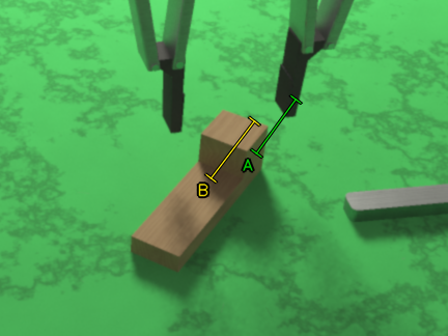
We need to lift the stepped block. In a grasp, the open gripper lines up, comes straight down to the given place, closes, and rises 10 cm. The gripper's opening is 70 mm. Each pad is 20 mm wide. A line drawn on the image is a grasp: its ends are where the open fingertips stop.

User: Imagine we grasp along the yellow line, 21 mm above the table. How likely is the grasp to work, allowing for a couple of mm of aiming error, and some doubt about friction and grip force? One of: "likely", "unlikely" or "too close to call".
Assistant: likely
